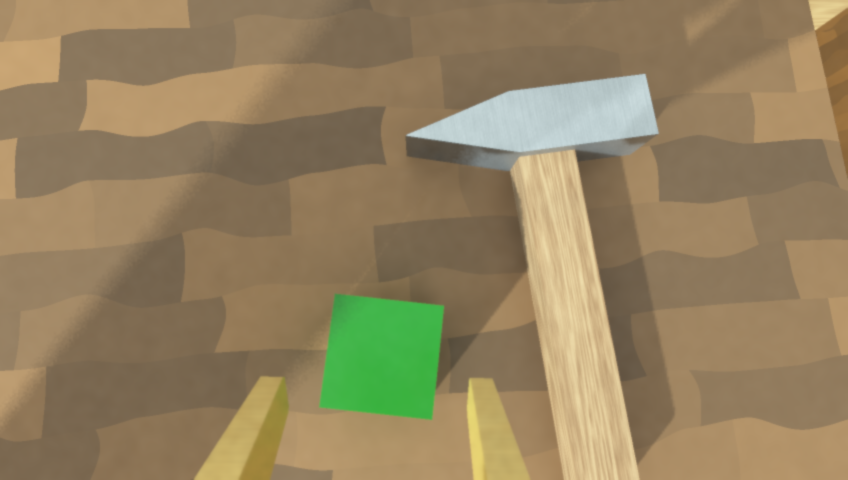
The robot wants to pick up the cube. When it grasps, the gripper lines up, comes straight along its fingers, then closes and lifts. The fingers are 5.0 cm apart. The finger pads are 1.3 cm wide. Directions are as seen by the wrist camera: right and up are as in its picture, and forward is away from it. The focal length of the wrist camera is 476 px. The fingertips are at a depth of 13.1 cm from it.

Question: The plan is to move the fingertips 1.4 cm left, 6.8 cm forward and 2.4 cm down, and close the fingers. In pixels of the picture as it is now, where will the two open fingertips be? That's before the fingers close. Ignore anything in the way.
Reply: [300, 397] and [419, 398]

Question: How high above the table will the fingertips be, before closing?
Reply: 1.2 cm

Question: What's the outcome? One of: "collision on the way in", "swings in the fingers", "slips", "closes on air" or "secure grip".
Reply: collision on the way in
